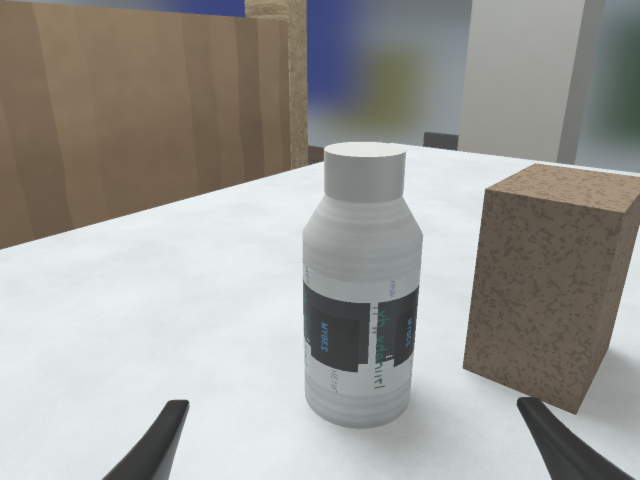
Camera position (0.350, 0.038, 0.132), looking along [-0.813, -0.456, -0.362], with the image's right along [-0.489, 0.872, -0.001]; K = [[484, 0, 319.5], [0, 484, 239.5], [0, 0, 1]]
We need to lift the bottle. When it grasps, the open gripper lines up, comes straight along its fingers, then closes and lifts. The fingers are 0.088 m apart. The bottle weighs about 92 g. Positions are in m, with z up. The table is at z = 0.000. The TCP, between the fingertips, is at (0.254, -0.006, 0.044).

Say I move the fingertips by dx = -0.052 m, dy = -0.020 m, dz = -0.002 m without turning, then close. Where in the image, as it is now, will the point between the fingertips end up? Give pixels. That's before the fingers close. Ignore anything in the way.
(365, 309)

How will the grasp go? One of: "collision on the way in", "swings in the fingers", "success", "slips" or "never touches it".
success

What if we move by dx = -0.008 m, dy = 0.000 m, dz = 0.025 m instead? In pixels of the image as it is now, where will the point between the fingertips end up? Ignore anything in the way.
(368, 308)

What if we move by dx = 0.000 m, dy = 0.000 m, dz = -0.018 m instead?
(352, 454)

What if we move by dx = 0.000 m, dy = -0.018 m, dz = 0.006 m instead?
(296, 366)
